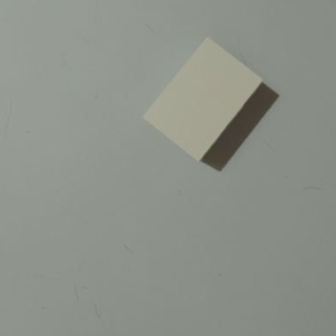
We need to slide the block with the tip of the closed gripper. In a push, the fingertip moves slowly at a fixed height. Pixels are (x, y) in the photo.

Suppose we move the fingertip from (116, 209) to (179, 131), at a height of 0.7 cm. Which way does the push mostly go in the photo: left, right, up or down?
up

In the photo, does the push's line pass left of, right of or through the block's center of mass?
Through it

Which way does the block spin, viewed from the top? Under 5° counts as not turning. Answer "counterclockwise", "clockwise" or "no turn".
no turn
